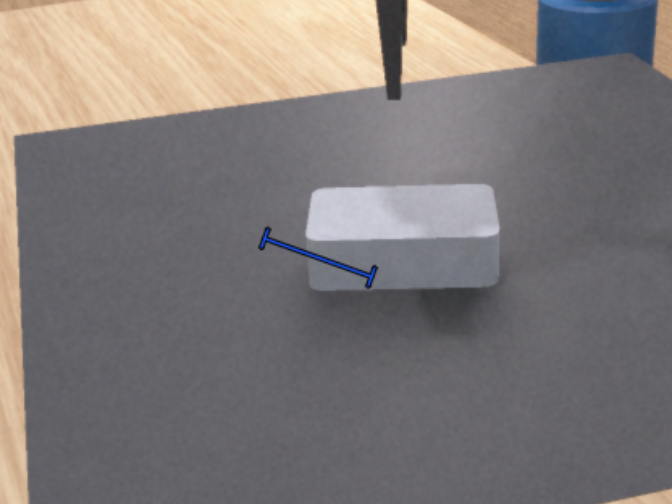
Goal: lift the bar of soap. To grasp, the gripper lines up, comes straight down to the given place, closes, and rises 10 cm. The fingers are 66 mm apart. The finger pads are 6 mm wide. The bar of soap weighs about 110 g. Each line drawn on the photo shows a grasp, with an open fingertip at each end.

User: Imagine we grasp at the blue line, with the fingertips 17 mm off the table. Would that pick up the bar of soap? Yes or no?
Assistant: No
